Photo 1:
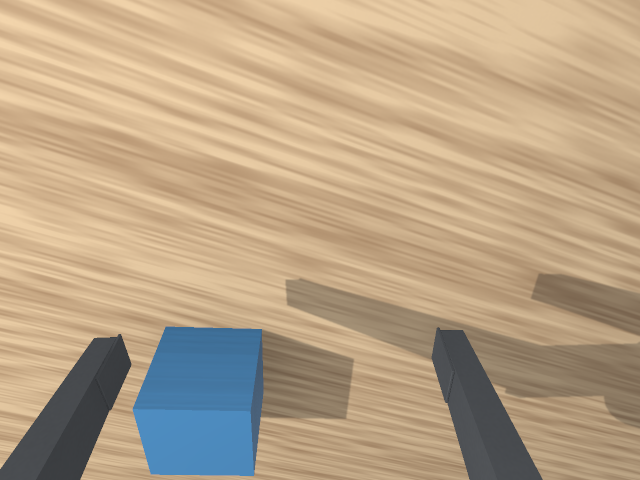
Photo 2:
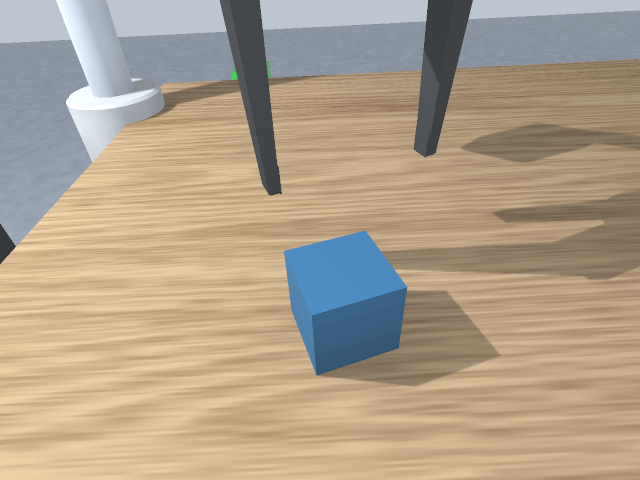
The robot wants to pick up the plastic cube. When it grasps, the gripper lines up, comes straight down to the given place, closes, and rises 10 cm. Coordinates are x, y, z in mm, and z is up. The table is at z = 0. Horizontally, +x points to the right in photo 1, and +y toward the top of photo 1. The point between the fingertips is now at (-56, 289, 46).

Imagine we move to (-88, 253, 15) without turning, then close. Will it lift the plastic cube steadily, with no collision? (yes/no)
yes

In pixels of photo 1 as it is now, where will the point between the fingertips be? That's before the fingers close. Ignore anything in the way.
(203, 354)

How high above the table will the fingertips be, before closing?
15 mm

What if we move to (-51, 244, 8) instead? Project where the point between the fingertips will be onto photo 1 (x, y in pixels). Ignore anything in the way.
(304, 356)
